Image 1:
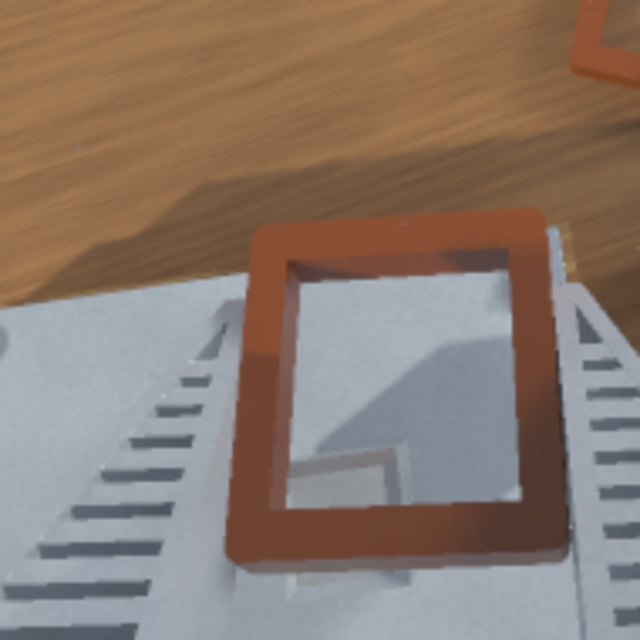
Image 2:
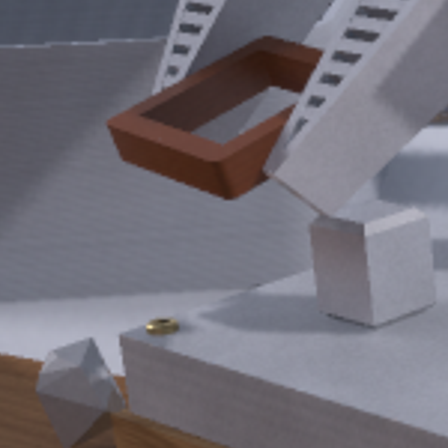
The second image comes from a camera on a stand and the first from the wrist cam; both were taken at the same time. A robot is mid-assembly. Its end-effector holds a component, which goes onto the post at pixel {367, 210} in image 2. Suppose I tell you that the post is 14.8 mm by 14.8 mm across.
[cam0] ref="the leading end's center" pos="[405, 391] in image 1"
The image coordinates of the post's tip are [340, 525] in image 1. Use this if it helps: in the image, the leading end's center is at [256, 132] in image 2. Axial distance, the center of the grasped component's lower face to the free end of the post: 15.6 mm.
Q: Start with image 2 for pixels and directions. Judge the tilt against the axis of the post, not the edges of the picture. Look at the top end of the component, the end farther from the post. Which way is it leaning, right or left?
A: Left

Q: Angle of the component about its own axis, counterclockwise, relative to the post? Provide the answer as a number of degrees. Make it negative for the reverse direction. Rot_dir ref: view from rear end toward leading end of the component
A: -5

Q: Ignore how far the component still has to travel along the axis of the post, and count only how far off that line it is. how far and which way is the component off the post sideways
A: 17.4 mm left

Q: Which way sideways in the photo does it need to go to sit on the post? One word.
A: right

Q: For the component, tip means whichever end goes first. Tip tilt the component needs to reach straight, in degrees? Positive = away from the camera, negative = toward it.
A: -12°

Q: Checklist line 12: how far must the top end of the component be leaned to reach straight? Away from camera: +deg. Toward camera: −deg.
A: 12°
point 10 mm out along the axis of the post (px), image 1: [327, 535]
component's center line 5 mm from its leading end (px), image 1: [398, 377]
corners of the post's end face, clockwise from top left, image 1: [289, 478], [382, 465], [393, 574], [297, 588]
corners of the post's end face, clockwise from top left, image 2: [321, 214], [370, 198], [414, 207], [364, 223]
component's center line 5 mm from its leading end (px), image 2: [246, 106]
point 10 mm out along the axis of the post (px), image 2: [362, 155]
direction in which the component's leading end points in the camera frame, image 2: [0.20, 0.82, 0.54]
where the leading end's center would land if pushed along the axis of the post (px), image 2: [266, 220]
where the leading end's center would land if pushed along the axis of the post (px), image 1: [417, 389]

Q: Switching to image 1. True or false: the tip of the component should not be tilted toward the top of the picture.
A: False
